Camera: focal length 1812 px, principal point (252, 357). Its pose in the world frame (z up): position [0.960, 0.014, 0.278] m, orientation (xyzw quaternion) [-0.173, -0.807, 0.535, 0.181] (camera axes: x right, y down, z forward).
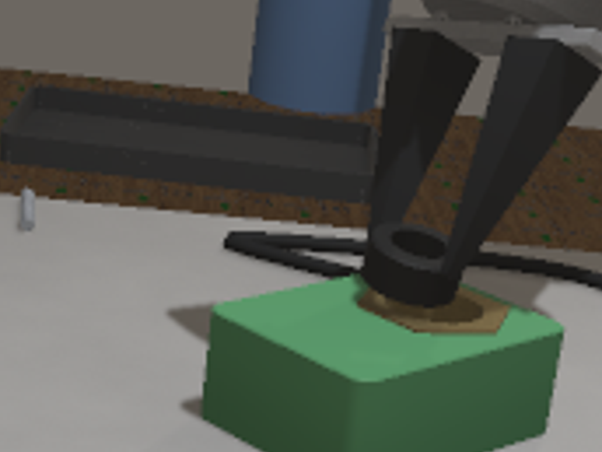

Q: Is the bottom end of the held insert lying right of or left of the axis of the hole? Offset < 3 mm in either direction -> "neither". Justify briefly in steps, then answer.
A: Lower end at (408, 282), hole at (434, 305)
Gap along the axis ≈ 7.4 mm
Pushed straight in, it lands at (405, 303)
Its miss has a component of 29.1 px left
Scale that way ≈ 3.06 px/mm
Offset = 29.1 / 3.06 = 9.5 mm
Answer: Left
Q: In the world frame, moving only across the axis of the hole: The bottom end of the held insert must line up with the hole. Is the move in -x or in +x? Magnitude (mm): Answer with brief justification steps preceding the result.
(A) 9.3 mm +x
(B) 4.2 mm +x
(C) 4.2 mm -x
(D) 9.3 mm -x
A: Move right ≈ 9.5 mm, along [-0.81, 0.59, 0.00]
Move away from the camera ≈ 2.8 mm, along [-0.59, -0.81, 0.00]
x: 9.5 × -0.81 + 2.8 × -0.59 = -9.3 mm
Answer: D
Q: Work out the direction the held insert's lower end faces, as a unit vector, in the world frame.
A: [0.03, -0.18, -0.98]
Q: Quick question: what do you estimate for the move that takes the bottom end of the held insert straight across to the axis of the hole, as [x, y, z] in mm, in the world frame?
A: [-9.3, 3.4, 0.0]
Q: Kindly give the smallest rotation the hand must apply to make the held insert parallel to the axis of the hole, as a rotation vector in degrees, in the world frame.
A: [10, 2, 0]
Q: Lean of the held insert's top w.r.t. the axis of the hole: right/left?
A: Right
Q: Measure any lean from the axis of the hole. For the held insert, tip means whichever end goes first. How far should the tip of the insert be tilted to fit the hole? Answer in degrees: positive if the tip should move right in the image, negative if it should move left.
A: +7°
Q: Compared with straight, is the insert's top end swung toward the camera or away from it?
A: The top end is swung toward the camera.
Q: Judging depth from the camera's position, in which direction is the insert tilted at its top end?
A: Toward the camera's position
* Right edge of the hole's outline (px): (484, 312)
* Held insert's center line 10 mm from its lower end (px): (416, 255)
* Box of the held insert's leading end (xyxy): [360, 258, 456, 307]
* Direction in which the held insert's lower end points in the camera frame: [-0.22, 0.85, 0.49]
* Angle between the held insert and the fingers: 32°
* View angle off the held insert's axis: 64°
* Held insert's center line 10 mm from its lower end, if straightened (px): (412, 253)
